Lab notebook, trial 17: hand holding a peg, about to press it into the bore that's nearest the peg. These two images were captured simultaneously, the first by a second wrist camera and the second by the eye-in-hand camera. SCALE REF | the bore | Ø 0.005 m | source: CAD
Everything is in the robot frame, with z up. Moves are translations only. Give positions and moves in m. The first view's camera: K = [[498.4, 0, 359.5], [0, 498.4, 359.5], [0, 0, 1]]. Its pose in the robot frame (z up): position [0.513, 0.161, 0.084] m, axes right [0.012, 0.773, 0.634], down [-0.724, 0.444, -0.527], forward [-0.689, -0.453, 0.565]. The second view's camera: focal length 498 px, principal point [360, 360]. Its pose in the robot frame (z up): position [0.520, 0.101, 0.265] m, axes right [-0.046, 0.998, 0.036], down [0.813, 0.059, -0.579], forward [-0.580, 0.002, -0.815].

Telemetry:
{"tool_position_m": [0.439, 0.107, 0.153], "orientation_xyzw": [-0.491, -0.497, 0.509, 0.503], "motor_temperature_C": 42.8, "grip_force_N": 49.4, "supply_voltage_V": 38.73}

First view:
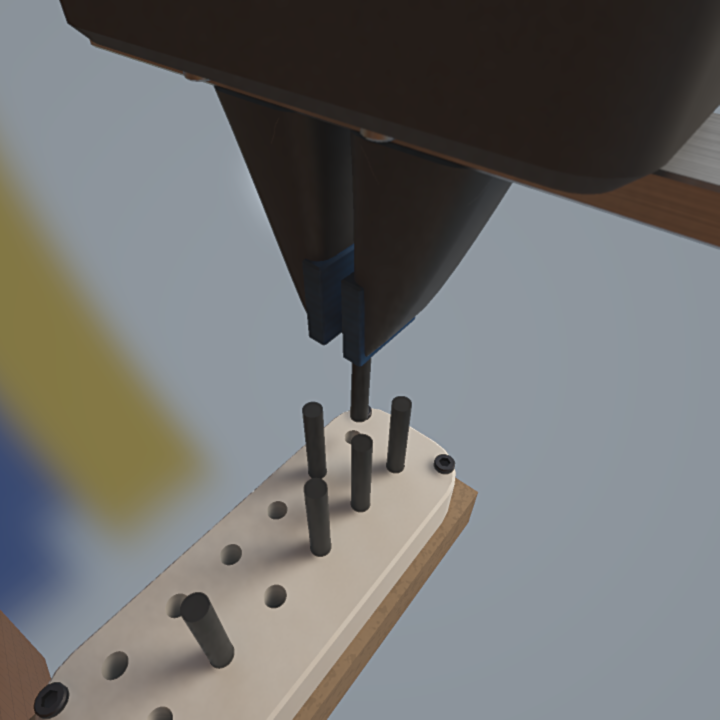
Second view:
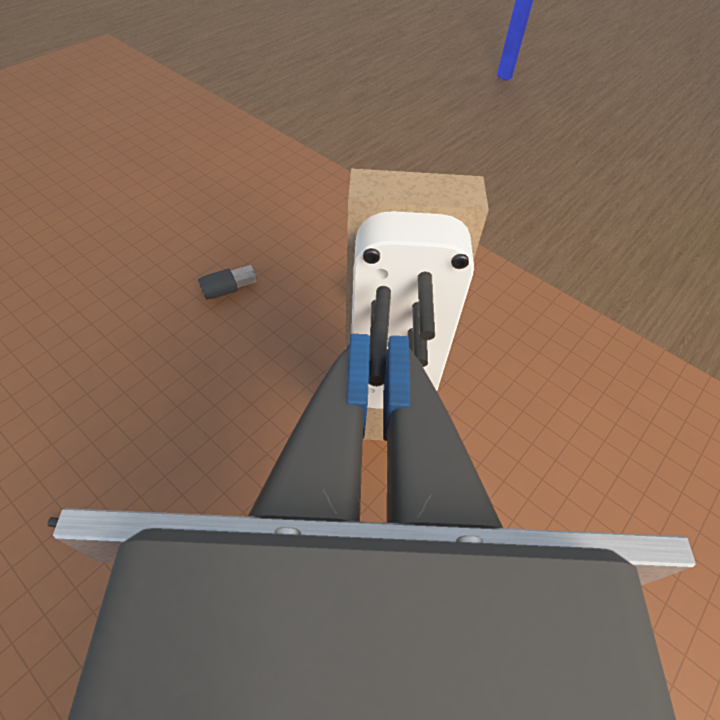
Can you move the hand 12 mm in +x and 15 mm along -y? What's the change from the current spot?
[0.012, -0.015, 0.000]
